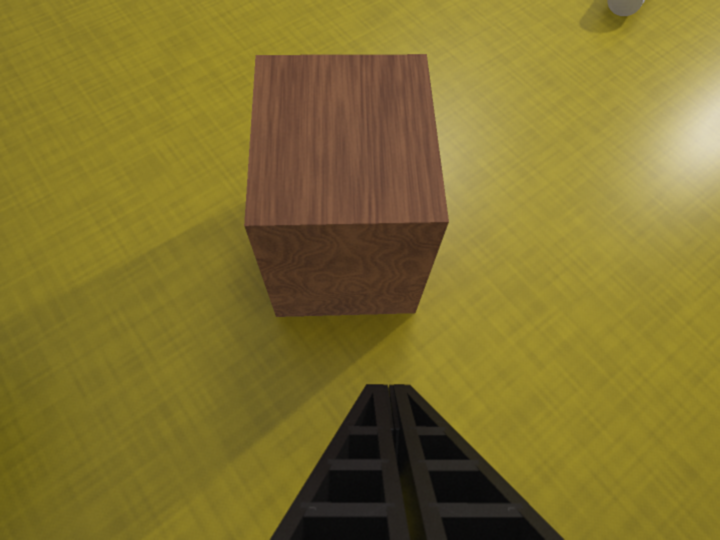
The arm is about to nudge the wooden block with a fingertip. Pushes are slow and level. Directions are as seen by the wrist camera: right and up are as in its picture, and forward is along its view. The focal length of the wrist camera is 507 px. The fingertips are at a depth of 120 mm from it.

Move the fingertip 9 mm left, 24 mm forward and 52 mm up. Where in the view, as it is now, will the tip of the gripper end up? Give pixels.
(350, 204)

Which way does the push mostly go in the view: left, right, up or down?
up

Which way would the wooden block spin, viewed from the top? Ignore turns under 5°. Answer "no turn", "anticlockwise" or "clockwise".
no turn
